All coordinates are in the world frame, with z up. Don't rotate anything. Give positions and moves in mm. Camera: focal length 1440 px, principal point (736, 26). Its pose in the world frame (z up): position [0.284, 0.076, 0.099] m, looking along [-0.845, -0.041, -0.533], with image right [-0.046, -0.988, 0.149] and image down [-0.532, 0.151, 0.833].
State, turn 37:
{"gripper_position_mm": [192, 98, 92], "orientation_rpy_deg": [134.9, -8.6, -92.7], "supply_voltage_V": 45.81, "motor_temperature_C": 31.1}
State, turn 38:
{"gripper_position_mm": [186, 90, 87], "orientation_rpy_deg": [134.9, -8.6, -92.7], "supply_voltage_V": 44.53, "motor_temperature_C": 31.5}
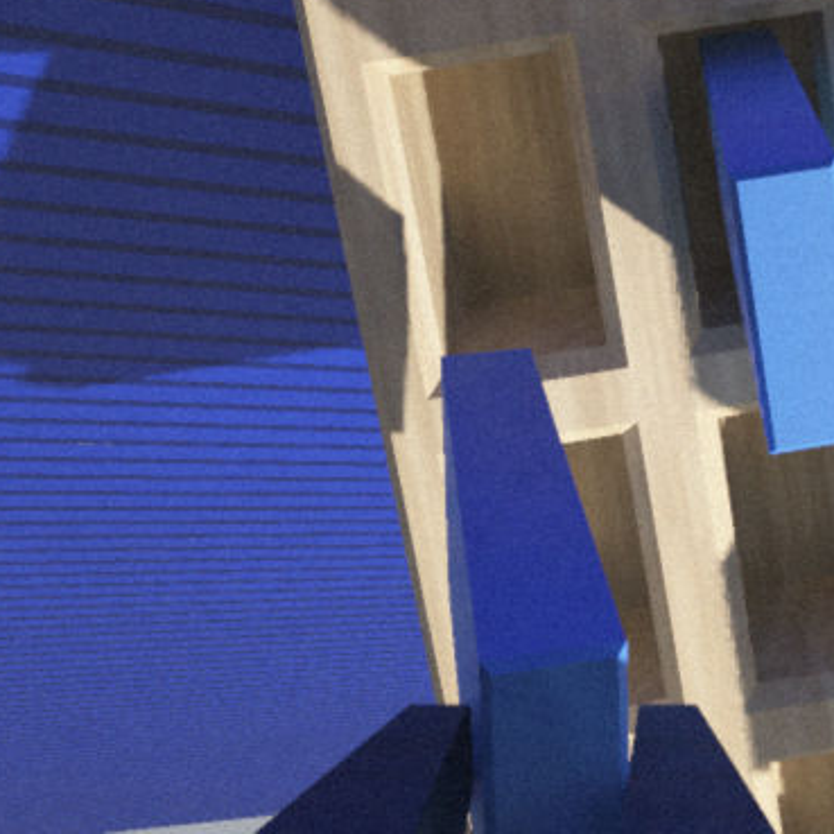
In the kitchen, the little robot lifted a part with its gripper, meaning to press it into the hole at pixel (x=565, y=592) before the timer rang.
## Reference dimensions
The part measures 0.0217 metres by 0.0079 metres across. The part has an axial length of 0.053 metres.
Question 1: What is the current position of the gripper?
[186, 90, 87]
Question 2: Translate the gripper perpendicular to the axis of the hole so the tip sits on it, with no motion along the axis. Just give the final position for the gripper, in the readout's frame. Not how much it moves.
[173, 87, 101]
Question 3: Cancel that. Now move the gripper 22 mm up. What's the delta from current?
[0, 0, 22]
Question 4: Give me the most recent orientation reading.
[134.9, -8.6, -92.7]
